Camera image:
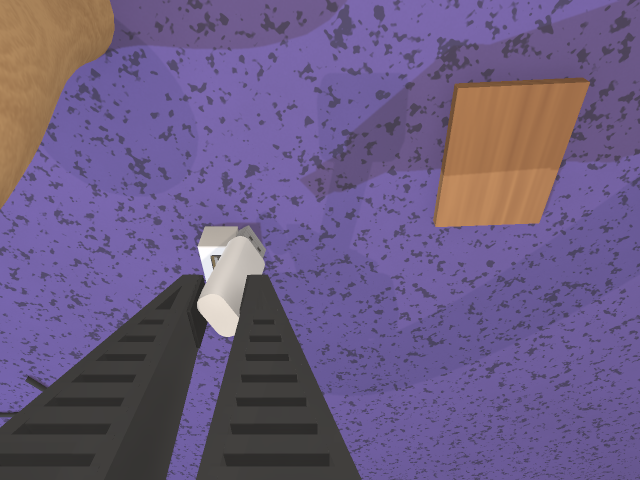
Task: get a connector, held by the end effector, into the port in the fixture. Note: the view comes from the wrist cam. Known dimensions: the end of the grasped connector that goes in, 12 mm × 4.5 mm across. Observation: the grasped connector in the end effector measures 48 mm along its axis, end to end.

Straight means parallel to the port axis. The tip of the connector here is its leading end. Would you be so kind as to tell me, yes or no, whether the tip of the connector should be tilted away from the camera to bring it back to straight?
No

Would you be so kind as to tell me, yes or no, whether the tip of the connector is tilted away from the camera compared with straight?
Yes

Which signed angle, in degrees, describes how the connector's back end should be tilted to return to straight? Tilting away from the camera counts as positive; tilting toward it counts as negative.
+11.3°

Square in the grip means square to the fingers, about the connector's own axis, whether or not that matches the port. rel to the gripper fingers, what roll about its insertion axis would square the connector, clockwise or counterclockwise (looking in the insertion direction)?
clockwise

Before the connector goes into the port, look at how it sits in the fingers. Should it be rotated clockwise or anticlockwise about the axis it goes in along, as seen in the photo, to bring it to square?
It should be rotated clockwise.

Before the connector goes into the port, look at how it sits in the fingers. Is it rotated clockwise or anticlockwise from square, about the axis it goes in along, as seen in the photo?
It's rotated anticlockwise from square.

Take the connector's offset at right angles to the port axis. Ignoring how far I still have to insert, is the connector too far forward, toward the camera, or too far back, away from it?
It's too far forward.

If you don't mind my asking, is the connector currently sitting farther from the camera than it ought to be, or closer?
closer

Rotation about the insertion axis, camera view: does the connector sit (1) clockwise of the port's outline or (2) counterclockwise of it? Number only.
2

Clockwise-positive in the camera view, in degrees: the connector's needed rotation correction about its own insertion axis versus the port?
30.6°

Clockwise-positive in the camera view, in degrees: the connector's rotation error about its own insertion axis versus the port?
-30.6°

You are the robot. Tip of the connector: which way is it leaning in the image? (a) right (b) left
a

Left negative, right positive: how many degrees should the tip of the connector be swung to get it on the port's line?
-6.2°

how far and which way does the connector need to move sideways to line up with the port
11 mm left
